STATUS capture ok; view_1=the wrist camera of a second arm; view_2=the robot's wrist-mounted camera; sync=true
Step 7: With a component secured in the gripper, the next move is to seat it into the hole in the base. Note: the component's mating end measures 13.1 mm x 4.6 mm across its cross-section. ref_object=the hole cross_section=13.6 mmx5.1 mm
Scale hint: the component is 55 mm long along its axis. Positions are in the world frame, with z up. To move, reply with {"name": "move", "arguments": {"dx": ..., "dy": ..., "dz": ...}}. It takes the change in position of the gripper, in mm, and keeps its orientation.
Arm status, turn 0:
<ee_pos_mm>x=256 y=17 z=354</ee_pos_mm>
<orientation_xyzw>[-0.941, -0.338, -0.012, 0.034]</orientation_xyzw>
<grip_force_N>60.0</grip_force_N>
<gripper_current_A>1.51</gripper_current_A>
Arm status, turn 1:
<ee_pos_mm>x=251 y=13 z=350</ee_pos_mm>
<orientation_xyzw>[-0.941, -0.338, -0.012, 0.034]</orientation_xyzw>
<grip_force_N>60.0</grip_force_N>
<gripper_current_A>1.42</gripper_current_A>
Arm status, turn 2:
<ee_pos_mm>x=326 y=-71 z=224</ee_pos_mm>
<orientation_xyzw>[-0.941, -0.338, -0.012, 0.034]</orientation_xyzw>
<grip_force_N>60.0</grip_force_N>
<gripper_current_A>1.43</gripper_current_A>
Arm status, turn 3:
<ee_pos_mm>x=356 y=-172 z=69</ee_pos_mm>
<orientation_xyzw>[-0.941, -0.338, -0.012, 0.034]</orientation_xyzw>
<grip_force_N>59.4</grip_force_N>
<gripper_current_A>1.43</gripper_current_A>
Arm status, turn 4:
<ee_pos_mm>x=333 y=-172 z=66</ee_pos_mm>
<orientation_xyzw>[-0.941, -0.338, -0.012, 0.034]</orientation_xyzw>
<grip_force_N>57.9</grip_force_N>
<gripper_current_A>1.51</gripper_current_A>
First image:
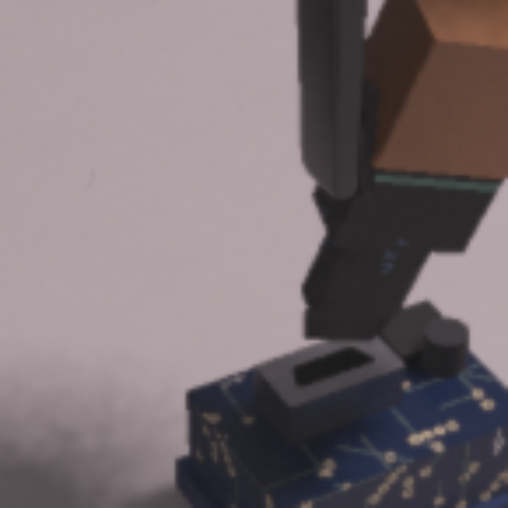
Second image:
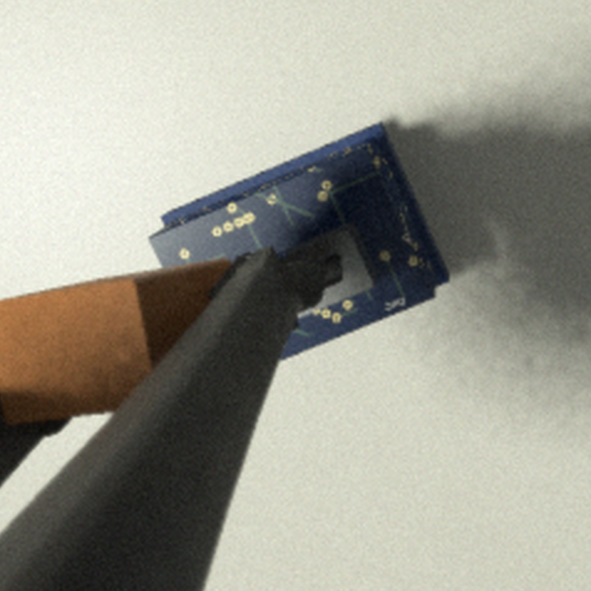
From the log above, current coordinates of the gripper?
x=333 y=-172 z=66
